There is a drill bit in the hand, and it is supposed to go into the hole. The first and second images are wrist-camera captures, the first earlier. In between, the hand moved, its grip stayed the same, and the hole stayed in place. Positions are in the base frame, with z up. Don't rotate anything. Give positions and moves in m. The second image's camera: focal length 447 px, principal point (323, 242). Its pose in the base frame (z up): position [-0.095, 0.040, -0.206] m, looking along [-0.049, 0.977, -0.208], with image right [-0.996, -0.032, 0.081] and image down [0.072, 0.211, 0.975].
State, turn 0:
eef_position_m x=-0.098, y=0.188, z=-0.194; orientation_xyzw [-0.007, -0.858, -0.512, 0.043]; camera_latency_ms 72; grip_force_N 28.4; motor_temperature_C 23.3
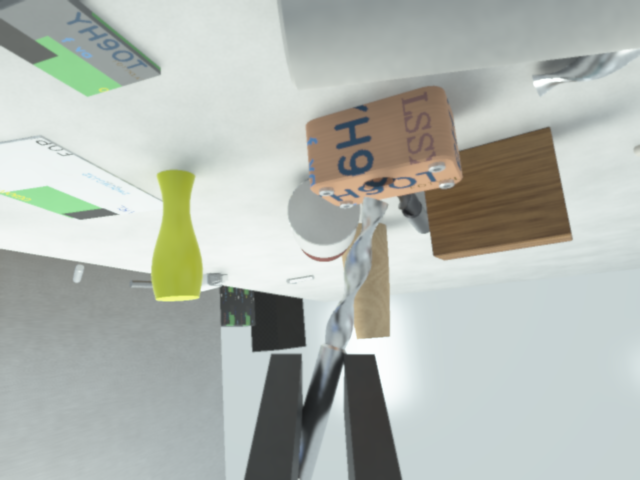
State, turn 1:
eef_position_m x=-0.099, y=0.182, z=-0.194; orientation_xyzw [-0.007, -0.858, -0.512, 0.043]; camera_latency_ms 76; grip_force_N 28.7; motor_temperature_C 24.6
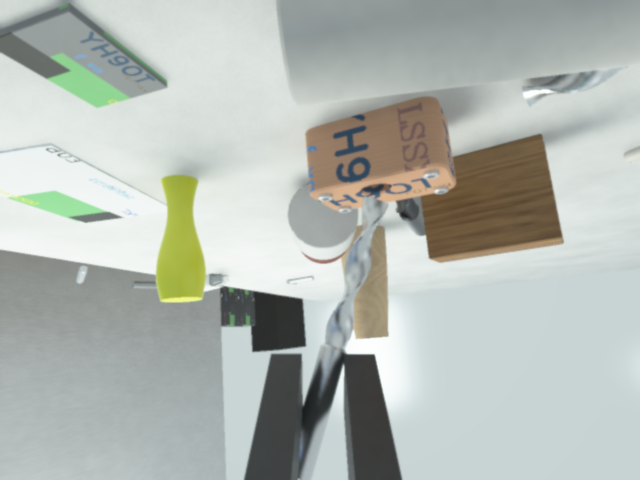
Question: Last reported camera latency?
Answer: 76 ms
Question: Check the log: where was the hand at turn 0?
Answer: x=-0.098, y=0.188, z=-0.194
